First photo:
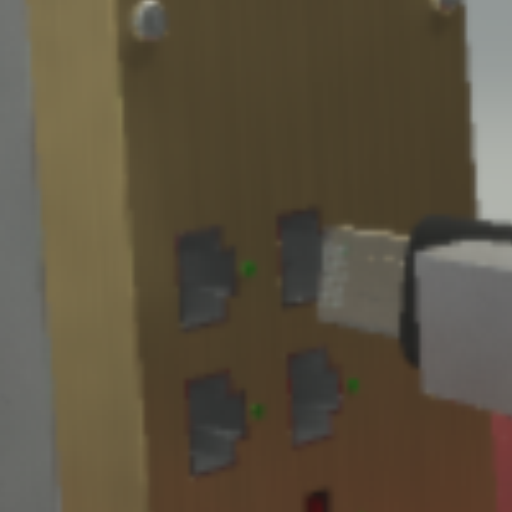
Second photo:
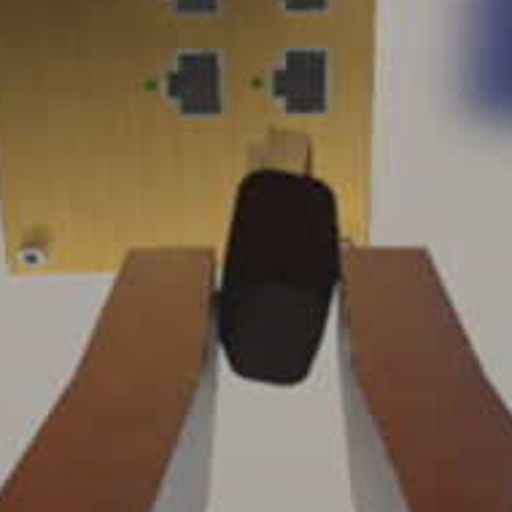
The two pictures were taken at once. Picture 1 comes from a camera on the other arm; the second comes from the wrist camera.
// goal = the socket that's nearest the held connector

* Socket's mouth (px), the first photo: (201, 278)
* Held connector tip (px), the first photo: (337, 274)
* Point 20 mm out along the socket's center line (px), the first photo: (307, 295)
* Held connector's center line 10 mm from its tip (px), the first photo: (400, 285)
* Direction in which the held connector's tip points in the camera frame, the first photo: [-0.62, -0.01, 0.79]
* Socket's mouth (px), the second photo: (305, 82)
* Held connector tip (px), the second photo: (282, 163)
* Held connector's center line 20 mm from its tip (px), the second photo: (278, 256)
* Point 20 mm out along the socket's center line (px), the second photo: (315, 149)
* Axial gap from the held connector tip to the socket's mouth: 20 mm
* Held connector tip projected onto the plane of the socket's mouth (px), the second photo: (277, 92)
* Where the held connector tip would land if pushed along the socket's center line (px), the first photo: (227, 258)

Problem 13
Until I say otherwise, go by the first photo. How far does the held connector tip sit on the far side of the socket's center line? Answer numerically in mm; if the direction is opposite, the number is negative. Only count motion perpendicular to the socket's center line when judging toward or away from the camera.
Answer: 4

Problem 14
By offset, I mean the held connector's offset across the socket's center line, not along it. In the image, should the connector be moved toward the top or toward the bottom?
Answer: Bottom

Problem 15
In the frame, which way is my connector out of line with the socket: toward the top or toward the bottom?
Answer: top

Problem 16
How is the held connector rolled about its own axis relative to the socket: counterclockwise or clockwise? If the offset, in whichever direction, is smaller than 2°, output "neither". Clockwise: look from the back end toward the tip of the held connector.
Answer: Clockwise
